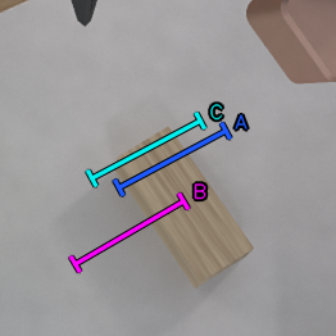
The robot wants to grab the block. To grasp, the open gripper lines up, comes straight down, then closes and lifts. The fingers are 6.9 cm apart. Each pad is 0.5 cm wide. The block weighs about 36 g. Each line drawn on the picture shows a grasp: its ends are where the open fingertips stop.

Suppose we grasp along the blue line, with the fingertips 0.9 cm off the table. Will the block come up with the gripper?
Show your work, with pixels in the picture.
Open fingertips: [118, 187] and [225, 130]
Way in: clear.
The fingers overlap it by 1.3 cm from their tips.
Width at the pads: 3.3 cm
Once gripped, the pads press on it about 5° from head-on.
Weight: about 36 g
Center of mass: [181, 207], 2.7 cm horizontally from the middle of where it's gripped
The pads can hold that.
Answer: Yes.
